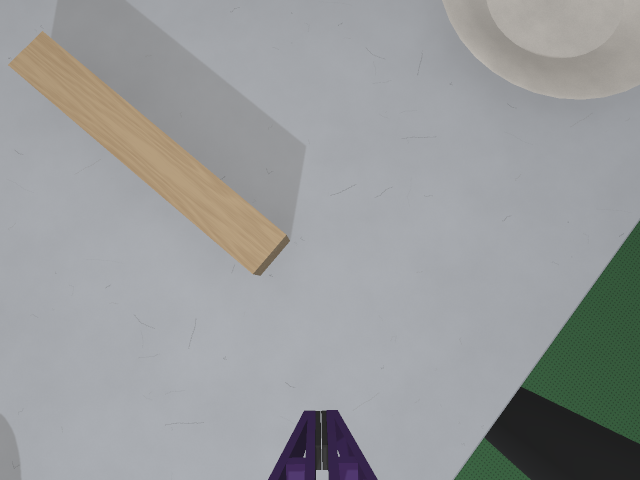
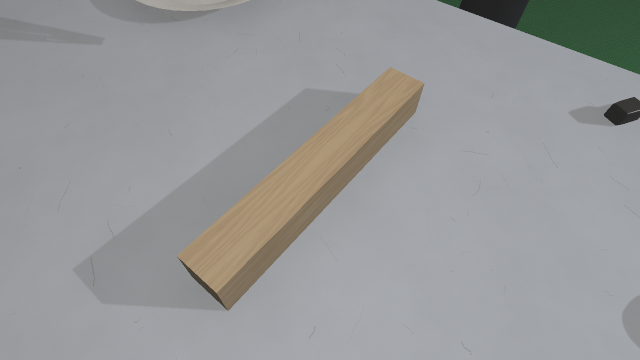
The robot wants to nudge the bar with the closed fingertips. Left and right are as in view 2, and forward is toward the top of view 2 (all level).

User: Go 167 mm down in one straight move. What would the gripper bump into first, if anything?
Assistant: The table
